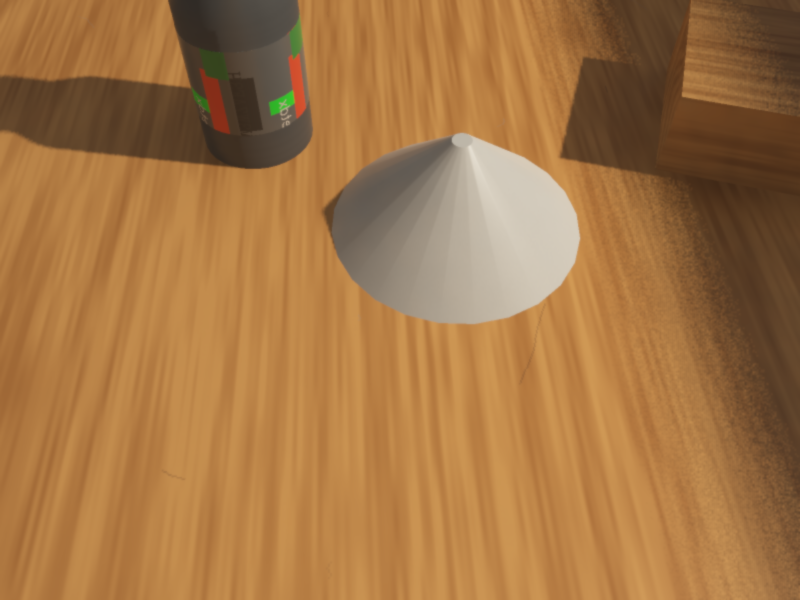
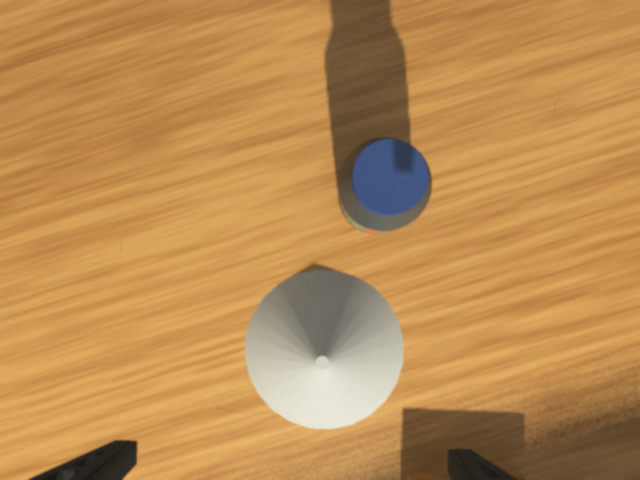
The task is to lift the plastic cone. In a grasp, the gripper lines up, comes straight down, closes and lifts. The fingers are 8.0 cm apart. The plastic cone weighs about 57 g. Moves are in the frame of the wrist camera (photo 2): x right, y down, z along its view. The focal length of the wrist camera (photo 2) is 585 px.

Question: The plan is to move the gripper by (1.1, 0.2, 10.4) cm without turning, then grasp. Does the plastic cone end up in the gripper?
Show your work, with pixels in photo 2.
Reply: Open fingertips: (237, 370) and (421, 374)
Their height above the table: 3.9 cm
Way in: clear.
Between the pads: nothing. They close 0.4 cm short of it.
Answer: No

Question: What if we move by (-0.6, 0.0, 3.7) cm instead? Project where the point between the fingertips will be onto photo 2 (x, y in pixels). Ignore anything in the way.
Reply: (278, 414)

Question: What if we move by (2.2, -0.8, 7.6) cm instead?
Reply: (356, 363)

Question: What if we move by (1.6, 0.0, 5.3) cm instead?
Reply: (343, 400)

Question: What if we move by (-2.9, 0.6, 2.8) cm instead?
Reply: (200, 440)

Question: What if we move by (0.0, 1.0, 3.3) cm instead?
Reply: (296, 450)

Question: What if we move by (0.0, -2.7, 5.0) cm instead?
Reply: (298, 323)

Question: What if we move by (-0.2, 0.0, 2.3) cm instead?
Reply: (288, 427)

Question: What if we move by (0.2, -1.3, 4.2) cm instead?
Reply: (302, 368)
